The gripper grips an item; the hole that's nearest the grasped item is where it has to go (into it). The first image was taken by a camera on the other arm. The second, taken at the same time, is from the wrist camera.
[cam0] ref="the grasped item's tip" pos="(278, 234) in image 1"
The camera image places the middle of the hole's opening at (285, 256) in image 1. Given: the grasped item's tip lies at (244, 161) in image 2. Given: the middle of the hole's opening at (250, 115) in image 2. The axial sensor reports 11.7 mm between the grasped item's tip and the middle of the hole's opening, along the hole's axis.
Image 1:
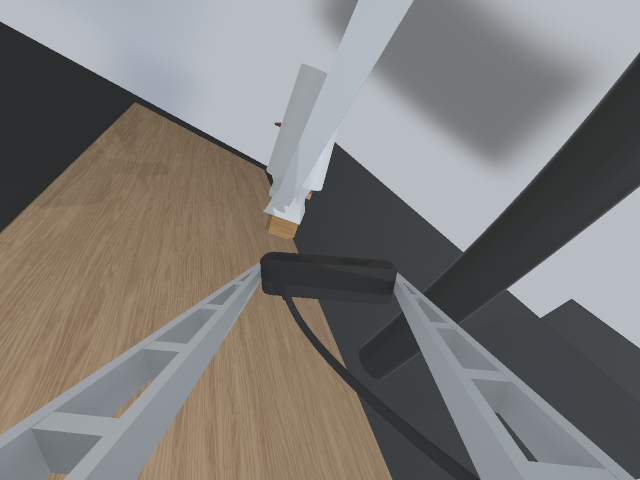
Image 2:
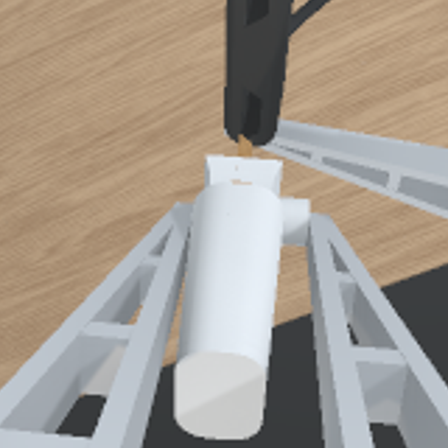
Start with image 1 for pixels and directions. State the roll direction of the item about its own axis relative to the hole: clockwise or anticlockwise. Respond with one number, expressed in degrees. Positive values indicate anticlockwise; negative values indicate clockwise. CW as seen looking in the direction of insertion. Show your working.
Across its tip, its midline runs from (265, 229) to (291, 238)
Matched to the hole, that would run from (265, 229) to (291, 239)
So it's rolled about 1° anticlockwise
Final answer: 1
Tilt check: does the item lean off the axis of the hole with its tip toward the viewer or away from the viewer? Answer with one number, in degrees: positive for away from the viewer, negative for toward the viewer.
9
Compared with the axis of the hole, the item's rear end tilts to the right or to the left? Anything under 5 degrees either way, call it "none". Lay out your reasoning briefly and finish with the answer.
Tip at (278, 234)
50 mm back along its center line: (313, 117)
If it were straight, that would be at (274, 109)
The difference has a component of 37.5 px to the right
At about 2.77 px/mm, that's 37.5 / 2.77 = 13.5 mm
Its rear end leans asin(13.5 / 50) = 16° that way, so its tip points to the left
Final answer: right
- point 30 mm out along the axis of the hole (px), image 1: (284, 194)
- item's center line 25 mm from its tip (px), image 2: (237, 228)
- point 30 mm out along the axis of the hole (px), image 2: (228, 218)
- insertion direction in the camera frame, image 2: [0.18, -0.70, 0.69]
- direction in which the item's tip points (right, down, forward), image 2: [0.08, -0.47, 0.88]
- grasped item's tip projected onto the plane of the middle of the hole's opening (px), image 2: (252, 124)
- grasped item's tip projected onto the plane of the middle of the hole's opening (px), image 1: (279, 256)
